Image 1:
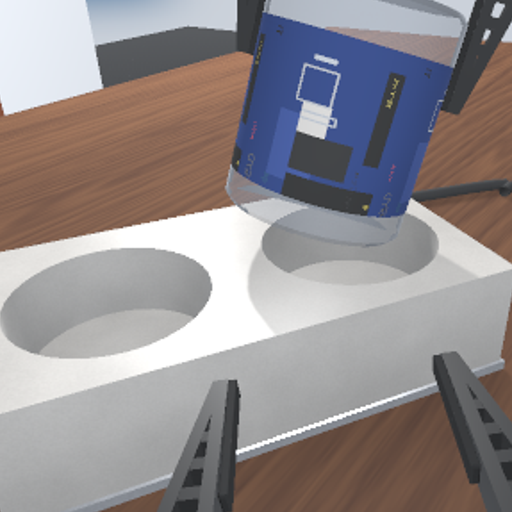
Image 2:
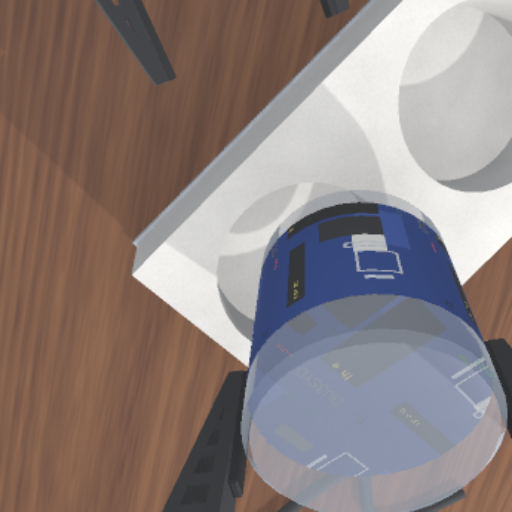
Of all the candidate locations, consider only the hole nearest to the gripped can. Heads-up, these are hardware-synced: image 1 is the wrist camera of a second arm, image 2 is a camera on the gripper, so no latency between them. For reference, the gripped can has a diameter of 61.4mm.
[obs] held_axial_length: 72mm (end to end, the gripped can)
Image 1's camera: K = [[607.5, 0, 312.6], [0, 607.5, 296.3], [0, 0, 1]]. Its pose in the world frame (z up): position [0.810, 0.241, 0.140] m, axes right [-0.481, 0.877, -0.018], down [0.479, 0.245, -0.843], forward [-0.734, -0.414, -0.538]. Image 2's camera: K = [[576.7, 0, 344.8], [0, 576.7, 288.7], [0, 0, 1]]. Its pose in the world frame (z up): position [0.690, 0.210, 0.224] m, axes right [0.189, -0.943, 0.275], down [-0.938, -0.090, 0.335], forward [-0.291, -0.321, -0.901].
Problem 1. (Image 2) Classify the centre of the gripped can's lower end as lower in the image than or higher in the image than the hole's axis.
Higher
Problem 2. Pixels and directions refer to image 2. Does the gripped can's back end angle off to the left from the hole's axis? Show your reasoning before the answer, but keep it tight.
Leading end at (355, 272)
50 mm back along its center line: (367, 375)
If it were straight, that would be at (412, 333)
The difference has a component of 40.1 px to the left
At about 3.7 px/mm, that's 40.1 / 3.7 = 10.8 mm
Its back end leans asin(10.8 / 50) = 12° that way, so its leading end points to the right
=> Yes
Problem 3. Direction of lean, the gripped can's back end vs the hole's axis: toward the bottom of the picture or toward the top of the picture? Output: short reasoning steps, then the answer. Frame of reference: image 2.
Leading end at (355, 272)
50 mm back along its center line: (367, 375)
If it were straight, that would be at (412, 333)
The difference has a component of 40.5 px toward the bottom of the picture
At about 3.5 px/mm, that's 40.5 / 3.5 = 11.6 mm
Its back end leans asin(11.6 / 50) = 13° that way, so its leading end points toward the top of the picture
=> Down
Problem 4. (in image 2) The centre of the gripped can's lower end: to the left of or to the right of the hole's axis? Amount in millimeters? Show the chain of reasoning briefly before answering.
Leading end at (355, 272), hole at (310, 274)
Gap along the axis ≈ 9.2 mm
Pushed straight in, it lands at (347, 264)
Its miss has a component of 37.4 px to the right
Scale that way ≈ 2.83 px/mm
Offset = 37.4 / 2.83 = 13.2 mm
=> 13.2 mm right
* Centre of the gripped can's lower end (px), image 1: (311, 213)
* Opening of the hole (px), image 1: (349, 239)
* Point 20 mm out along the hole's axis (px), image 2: (324, 294)
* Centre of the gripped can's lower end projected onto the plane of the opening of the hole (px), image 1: (312, 237)
